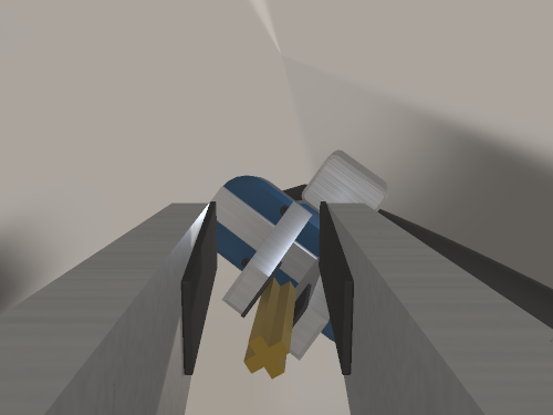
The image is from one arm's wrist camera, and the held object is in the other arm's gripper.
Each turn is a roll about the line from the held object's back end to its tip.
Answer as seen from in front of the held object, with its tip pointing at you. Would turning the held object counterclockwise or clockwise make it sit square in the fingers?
counterclockwise

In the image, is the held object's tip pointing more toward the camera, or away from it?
toward
